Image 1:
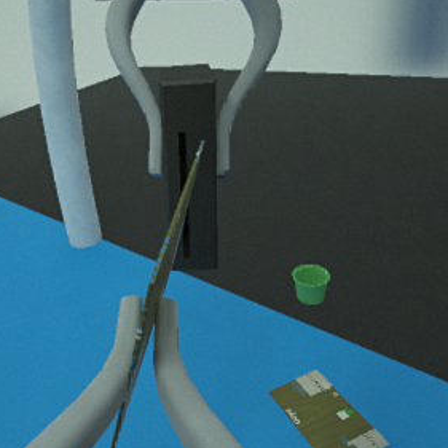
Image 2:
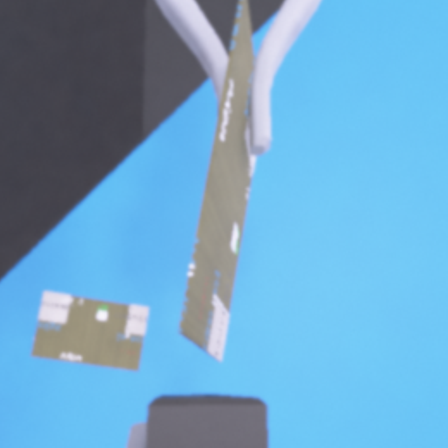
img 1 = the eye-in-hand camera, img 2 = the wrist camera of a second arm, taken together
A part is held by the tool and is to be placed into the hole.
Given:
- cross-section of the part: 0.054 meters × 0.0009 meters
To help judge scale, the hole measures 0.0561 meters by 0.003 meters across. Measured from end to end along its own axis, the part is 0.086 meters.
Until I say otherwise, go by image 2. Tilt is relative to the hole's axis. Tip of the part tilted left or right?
Left
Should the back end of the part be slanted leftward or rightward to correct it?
It should be slanted leftward.
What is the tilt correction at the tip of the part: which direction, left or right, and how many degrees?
Right, 10°
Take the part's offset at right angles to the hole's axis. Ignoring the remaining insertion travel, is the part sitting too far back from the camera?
No.
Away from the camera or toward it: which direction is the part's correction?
Away from the camera.
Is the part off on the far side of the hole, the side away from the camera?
No
